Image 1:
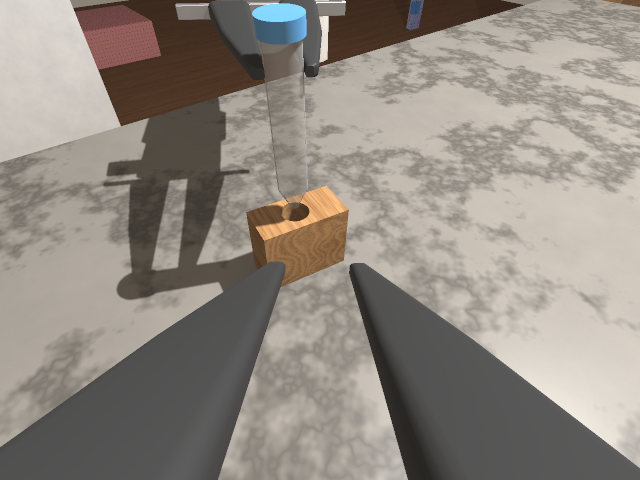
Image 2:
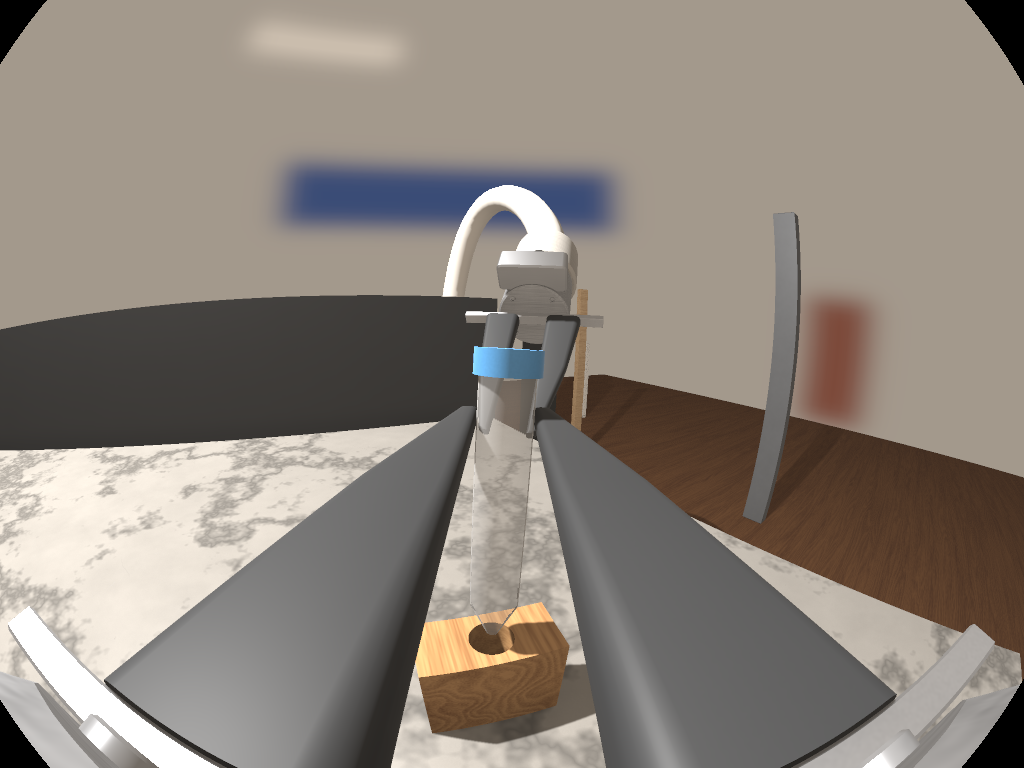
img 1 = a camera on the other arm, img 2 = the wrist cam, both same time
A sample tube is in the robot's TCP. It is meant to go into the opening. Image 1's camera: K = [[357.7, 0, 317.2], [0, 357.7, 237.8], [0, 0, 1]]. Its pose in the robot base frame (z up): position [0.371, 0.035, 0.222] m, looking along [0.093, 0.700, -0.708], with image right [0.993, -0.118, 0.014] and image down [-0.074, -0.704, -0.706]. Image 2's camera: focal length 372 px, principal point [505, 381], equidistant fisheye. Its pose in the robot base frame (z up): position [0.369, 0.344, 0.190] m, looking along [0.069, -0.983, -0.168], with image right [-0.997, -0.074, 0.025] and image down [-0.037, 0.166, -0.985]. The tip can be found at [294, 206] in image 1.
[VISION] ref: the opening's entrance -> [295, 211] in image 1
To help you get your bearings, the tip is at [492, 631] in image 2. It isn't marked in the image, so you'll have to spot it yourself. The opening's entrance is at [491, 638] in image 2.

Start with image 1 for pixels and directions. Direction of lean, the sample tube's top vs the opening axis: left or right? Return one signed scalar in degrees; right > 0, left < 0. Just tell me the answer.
-2
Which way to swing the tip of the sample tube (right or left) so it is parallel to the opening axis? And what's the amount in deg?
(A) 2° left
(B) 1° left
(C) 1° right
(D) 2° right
A
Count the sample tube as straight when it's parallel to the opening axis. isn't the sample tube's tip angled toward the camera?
no
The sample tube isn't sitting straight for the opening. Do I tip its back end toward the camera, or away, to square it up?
Away
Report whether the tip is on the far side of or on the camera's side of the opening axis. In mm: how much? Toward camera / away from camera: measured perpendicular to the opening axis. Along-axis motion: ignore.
0.0 mm
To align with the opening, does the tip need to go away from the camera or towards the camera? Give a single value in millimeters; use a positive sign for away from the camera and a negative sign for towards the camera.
0.0
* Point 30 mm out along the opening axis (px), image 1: [293, 176]
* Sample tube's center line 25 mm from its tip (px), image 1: [292, 178]
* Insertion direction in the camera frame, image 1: [-0.01, 0.71, 0.71]
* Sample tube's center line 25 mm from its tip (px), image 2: [494, 589]
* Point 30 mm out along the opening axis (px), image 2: [491, 591]
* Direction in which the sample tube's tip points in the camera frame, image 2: [-0.06, 0.99, 0.10]
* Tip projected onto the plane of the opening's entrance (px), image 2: [492, 638]
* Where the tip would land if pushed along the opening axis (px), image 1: [294, 211]
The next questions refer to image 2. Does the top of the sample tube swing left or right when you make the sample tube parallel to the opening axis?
Left
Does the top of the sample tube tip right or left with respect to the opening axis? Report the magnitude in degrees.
2° right
